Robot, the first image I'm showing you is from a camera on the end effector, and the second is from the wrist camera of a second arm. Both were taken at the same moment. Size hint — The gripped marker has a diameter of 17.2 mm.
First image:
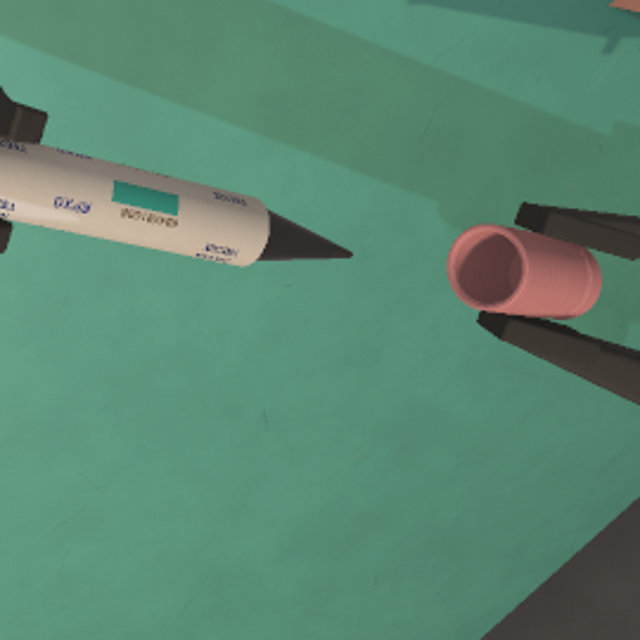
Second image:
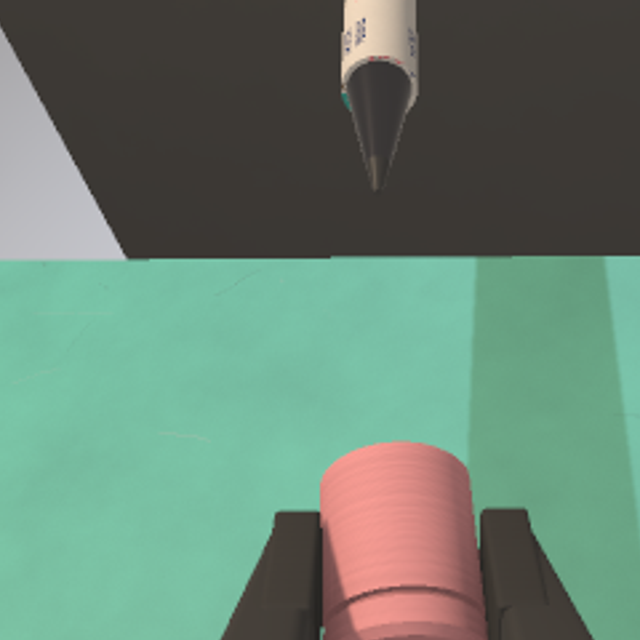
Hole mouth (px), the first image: [484, 266]
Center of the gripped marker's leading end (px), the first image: [350, 254]
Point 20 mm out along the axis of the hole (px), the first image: [437, 259]
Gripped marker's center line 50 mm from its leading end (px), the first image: [189, 218]
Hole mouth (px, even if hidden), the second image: [394, 484]
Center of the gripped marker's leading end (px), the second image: [377, 192]
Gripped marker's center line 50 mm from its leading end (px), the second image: [379, 45]
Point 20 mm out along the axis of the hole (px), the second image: [389, 396]
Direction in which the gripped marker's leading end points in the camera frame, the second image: [-0.01, 0.83, -0.55]
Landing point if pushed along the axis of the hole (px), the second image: [395, 447]
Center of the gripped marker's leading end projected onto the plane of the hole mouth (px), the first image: [517, 280]

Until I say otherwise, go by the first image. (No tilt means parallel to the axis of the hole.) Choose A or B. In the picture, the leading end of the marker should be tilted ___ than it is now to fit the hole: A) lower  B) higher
B

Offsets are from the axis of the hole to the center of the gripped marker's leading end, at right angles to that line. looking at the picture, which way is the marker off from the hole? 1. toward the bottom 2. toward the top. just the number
1

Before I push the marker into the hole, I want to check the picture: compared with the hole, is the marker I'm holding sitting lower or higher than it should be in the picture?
lower

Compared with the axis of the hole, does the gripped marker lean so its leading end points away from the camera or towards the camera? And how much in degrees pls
Away, 0.6°

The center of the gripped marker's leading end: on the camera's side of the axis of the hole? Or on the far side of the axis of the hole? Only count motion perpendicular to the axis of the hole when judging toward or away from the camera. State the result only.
Camera's side
